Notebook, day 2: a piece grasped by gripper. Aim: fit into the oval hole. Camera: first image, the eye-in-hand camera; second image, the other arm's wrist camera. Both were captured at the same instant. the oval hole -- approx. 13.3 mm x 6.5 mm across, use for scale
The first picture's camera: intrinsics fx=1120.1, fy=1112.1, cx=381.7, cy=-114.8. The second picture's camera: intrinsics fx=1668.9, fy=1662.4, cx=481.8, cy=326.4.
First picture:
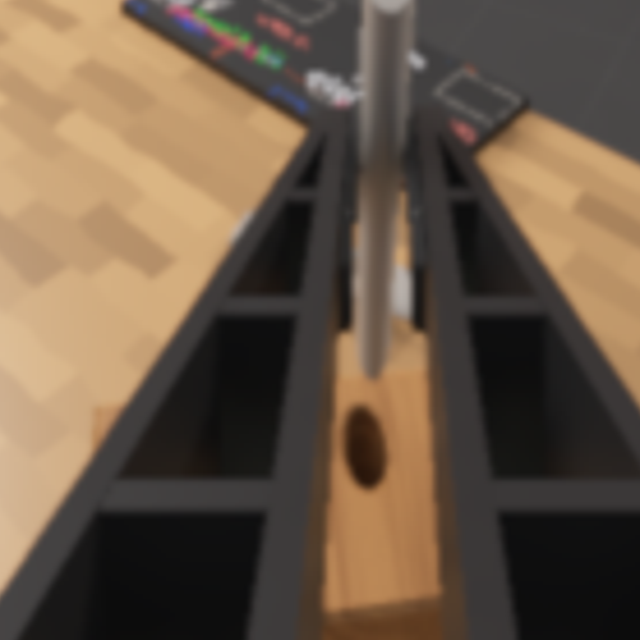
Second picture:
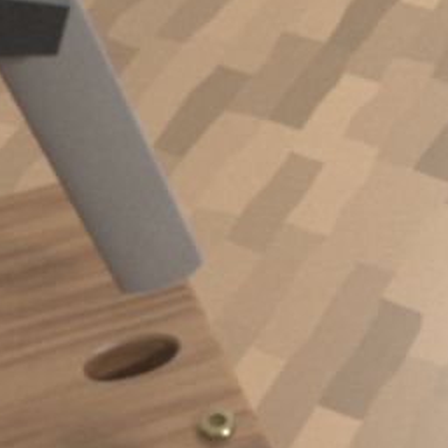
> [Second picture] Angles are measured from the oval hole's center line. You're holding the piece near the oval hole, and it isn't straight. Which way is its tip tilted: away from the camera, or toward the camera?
away
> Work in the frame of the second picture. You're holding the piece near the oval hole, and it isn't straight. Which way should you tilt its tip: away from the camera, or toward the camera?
toward
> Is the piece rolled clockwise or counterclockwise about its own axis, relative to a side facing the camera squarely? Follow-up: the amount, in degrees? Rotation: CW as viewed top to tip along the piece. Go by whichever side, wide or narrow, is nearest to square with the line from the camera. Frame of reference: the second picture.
Clockwise, 9°
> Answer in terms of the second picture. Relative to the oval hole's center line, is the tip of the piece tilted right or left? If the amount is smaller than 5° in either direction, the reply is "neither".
Right
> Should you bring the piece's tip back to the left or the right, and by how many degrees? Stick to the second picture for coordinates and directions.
The left, 14°
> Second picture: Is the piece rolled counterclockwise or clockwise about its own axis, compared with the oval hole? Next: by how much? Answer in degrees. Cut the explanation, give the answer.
Clockwise, 8°
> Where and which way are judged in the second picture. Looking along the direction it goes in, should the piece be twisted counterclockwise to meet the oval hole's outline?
Yes.
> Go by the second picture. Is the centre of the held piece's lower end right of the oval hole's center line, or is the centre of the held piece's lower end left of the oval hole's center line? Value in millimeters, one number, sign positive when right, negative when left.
5.4
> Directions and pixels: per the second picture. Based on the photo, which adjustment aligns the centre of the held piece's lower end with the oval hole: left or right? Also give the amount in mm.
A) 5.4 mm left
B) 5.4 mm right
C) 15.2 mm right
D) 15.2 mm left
A
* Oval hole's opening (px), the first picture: (365, 445)
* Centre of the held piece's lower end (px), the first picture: (373, 339)
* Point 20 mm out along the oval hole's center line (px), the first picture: (364, 354)
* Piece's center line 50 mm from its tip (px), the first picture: (382, 141)
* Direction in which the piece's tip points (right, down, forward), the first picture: [-0.02, 0.72, 0.69]
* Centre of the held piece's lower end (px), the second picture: (161, 273)
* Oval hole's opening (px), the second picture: (130, 357)
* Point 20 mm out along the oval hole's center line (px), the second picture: (115, 253)
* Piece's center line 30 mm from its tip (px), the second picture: (78, 113)
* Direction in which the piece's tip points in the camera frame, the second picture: [0.17, 0.60, 0.78]
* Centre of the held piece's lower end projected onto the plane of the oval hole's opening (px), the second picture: (170, 355)
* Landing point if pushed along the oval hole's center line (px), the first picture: (373, 411)
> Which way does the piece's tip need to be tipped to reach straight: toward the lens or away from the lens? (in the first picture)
Toward the lens, by 14°.
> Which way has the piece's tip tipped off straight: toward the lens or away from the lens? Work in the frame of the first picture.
Away from the lens, by 14°.
